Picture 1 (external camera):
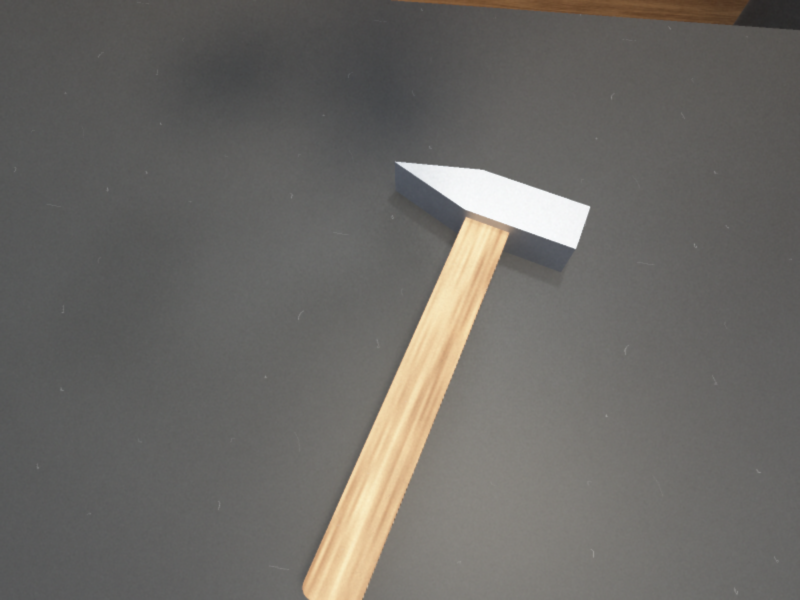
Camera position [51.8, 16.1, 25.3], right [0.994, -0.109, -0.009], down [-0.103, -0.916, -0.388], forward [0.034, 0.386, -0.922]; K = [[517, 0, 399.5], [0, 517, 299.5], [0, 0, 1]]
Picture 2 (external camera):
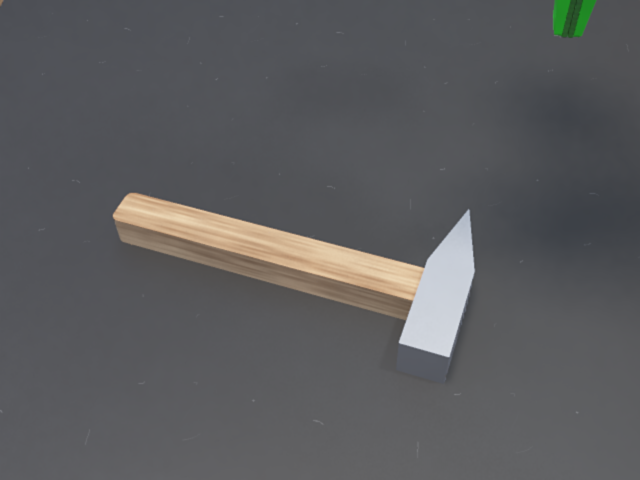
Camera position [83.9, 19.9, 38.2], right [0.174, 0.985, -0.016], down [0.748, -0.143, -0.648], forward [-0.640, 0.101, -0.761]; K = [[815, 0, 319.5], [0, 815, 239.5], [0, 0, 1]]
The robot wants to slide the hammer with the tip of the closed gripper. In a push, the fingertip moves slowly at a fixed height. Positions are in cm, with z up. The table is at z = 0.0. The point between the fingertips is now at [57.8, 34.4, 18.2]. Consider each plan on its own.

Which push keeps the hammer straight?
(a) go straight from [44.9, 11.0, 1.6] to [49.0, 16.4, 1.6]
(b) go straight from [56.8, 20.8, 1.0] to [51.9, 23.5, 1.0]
(a)

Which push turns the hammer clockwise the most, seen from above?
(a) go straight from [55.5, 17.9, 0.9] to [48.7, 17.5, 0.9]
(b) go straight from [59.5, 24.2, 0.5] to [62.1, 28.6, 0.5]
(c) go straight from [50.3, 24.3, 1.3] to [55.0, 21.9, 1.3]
(a)
